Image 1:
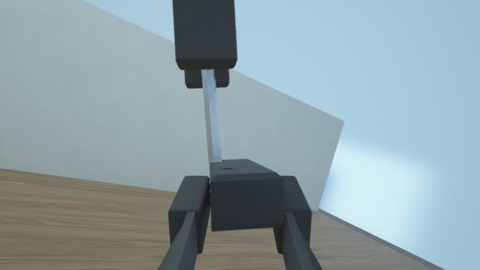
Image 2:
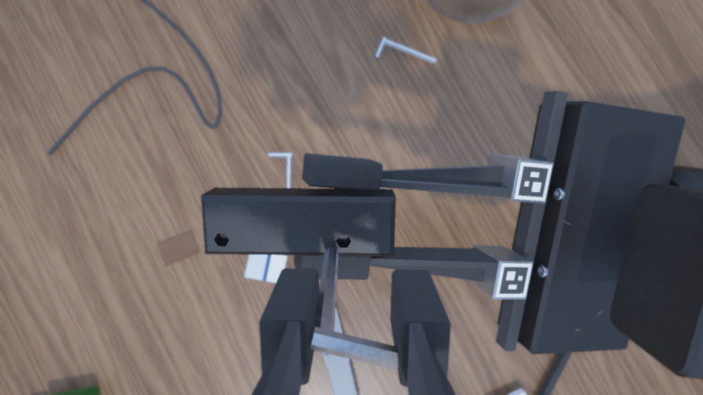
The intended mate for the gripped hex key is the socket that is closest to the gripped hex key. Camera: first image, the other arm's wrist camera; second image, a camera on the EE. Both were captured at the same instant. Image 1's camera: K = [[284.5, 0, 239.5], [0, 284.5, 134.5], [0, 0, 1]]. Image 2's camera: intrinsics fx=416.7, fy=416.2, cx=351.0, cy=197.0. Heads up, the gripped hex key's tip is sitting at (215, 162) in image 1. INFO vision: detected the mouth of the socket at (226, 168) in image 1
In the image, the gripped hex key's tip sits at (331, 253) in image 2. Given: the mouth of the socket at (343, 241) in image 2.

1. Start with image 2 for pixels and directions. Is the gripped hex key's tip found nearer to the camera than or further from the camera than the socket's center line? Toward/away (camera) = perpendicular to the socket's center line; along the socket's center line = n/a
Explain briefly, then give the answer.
Image 2: tip at (331, 253), socket at (343, 241)
Image 1: tip at (215, 162), socket at (226, 168)
Let g be the gap along the axis, d the offset away from image 2's camera, and s the offset to the right in image 2
s ≈ -3.5 mm
In image 2 it looks 4.5 mm out along the axis: 0.31 g + 0.95 d + 0.04 s = 4.5
In image 1 it looks 2.4 mm out along the axis: 0.99 g + 0.01 d - 0.1 s = 2.4
Solving: g = 2.0 mm, d = 4.2 mm
Answer: Further
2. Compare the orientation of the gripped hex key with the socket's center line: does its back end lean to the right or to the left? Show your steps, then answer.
Tip at (331, 253)
50 mm back along its center line: (323, 336)
If it were straight, that would be at (318, 327)
The difference has a component of 5.7 px to the right
At about 4.33 px/mm, that's 5.7 / 4.33 = 1.3 mm
Its back end leans asin(1.3 / 50) = 1° that way, so its tip points to the left
Answer: Right
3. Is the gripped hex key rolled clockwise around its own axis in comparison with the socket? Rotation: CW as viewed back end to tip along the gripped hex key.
Yes
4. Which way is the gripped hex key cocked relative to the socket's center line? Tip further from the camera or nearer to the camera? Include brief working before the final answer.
If it were straight, the gripped hex key would be seen about 20° from end-on
It's seen about 23° from end-on
Its back end leans 23 - 20 = 3° further from the camera, so its tip points nearer to the camera
Answer: Nearer
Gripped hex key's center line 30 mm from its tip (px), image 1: (209, 80)
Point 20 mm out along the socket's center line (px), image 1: (224, 112)
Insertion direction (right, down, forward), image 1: [0.03, 1.00, -0.02]
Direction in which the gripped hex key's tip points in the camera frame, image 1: [0.08, 1.00, 0.01]
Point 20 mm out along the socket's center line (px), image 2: (341, 261)
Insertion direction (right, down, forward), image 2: [0.01, -0.21, 0.98]
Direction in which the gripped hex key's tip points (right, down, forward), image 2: [-0.01, -0.26, 0.97]
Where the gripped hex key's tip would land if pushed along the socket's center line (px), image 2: (331, 251)
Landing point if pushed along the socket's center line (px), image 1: (215, 168)
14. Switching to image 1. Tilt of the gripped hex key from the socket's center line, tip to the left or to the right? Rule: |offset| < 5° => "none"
none
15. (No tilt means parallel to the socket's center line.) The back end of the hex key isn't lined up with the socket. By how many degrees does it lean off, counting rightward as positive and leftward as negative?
-3°
